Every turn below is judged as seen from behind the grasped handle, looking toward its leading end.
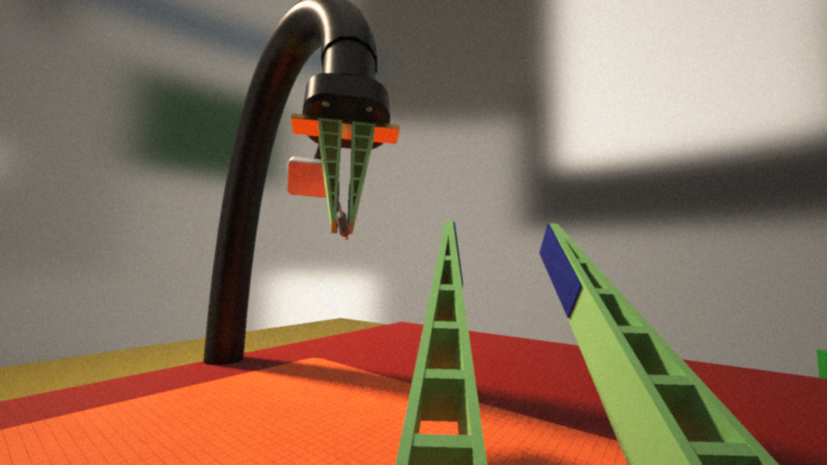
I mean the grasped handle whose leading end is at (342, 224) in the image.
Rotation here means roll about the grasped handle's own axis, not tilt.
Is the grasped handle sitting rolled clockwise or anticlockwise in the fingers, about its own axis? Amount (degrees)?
clockwise, 16 degrees
